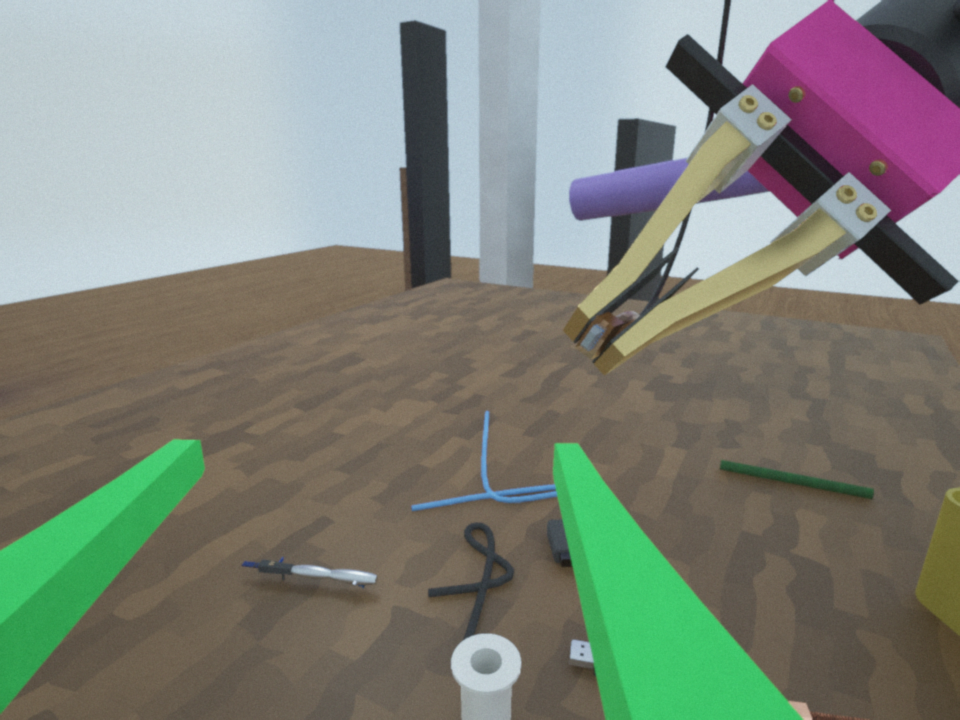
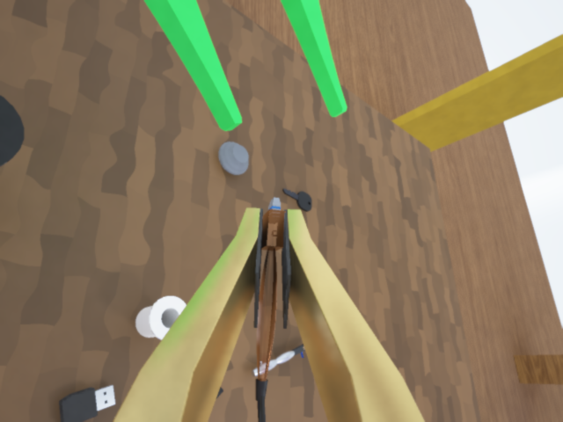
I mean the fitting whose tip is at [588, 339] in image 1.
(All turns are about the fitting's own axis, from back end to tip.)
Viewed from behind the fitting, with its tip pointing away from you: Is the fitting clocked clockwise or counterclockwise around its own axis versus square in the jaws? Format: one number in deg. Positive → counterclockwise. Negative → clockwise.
-12
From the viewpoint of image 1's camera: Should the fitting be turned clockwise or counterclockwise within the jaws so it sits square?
clockwise
